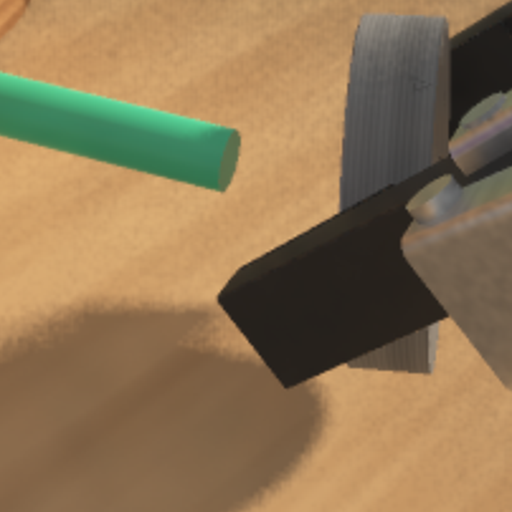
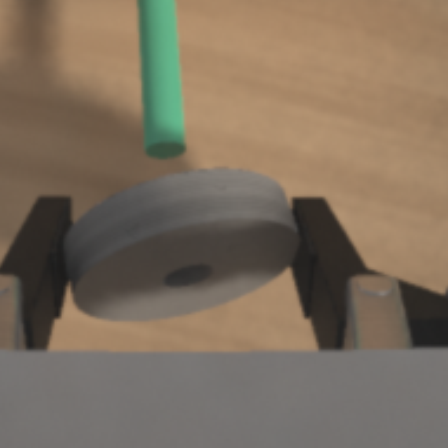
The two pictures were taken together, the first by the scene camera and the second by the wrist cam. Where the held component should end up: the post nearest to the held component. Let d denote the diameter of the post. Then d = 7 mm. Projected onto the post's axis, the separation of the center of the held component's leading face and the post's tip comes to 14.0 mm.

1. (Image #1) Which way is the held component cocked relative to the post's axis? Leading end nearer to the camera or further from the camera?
nearer

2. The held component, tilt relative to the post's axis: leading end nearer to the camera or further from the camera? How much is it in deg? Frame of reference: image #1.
nearer, 5.2°

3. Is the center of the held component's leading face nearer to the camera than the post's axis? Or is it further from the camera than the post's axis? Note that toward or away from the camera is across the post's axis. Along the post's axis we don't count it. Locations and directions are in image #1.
further

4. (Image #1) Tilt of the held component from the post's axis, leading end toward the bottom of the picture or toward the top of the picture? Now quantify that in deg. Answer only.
down, 10.4°

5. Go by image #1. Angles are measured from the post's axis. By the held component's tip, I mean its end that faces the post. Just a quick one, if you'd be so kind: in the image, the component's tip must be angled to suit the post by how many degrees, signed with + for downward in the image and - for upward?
-10.4°
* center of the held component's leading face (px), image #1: [356, 188]
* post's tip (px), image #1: [229, 161]
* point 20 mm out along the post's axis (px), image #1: [409, 205]
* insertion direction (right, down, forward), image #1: [-0.93, -0.20, 0.32]
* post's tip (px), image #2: [165, 150]
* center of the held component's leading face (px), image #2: [175, 228]
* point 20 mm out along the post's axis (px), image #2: [172, 263]
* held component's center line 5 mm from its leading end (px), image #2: [182, 255]
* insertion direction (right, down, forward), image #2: [-0.07, -0.95, 0.30]
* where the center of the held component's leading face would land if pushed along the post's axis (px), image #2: [170, 150]
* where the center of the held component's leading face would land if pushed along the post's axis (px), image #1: [232, 157]

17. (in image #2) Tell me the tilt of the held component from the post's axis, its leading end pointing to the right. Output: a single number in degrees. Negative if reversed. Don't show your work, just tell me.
-10.2

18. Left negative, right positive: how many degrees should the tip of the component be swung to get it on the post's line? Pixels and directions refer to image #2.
10.2°
